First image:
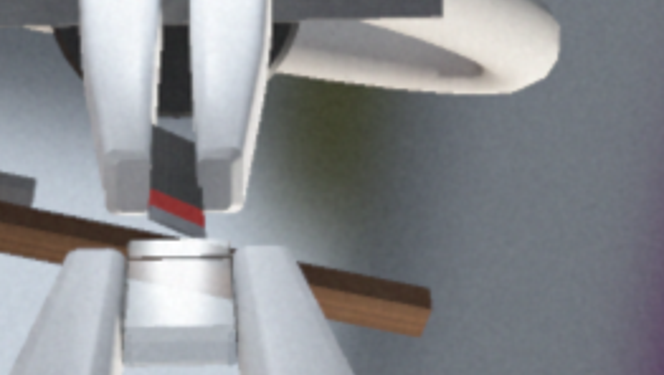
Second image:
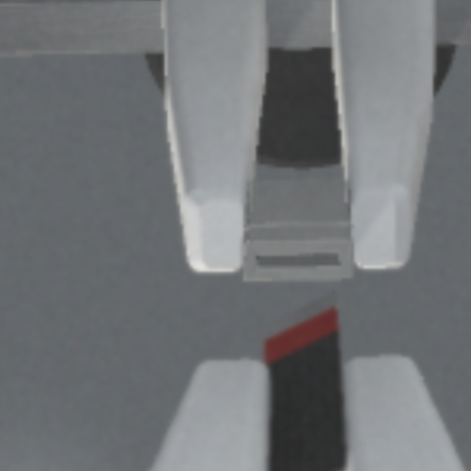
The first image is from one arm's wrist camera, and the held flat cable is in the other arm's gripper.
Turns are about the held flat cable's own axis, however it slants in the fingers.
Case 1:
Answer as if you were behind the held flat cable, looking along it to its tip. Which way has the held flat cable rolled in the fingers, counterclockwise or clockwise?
Counterclockwise

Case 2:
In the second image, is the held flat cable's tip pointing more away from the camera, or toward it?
Away

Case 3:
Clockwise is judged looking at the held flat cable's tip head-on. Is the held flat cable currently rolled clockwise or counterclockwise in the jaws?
Clockwise

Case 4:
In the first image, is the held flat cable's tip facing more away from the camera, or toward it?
Toward
